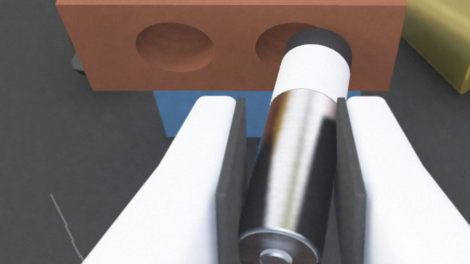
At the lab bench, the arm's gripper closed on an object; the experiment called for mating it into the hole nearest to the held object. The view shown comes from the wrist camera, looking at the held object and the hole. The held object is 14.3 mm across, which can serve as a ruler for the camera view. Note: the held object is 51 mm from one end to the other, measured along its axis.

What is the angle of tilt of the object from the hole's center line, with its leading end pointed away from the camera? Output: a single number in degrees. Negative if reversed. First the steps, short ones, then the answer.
If it were straight, the object would be seen about 51° from end-on
It's seen about 40° from end-on
Its tail end leans 51 - 40 = 11° nearer to the camera, so its leading end points further from the camera
Final answer: 11
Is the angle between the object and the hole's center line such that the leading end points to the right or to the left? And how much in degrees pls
9 deg right
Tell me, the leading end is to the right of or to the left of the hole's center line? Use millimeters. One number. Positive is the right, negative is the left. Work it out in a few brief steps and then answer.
Leading end at x=318, y=53, hole at x=294, y=48
Gap along the axis ≈ 2.5 mm
Pushed straight in, it lands at x=318, y=44
Its miss has a component of 23.9 px to the right
Scale that way ≈ 4.66 px/mm
Offset = 23.9 / 4.66 = 5.1 mm
Final answer: 5.1
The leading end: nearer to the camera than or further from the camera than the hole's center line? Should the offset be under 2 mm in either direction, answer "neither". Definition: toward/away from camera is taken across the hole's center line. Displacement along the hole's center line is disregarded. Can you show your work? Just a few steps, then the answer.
Leading end at x=318, y=53, hole at x=294, y=48
Gap along the axis ≈ 2.5 mm
Pushed straight in, it lands at x=318, y=44
Its miss has a component of 3.5 px nearer to the camera
Scale that way ≈ 2.95 px/mm
Offset = 3.5 / 2.95 = 1.2 mm
Final answer: neither
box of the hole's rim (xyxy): [255, 22, 333, 72]
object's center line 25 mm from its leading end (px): x=300, y=139
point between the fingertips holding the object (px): x=291, y=150
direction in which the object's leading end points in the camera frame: [0.16, -0.68, 0.72]
